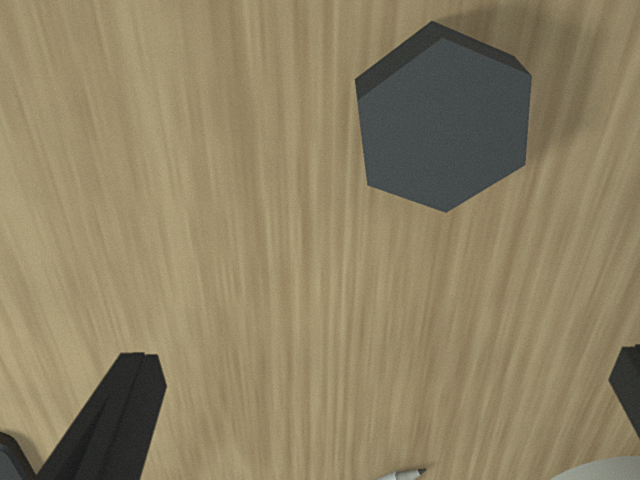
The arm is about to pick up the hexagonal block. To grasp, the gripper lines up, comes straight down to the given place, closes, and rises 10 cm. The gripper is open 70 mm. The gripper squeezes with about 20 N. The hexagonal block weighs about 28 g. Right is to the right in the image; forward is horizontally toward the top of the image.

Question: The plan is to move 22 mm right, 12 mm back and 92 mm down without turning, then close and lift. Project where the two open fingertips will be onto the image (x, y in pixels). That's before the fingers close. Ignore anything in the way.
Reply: (312, 164) and (543, 159)

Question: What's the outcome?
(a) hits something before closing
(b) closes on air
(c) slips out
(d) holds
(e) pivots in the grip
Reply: d
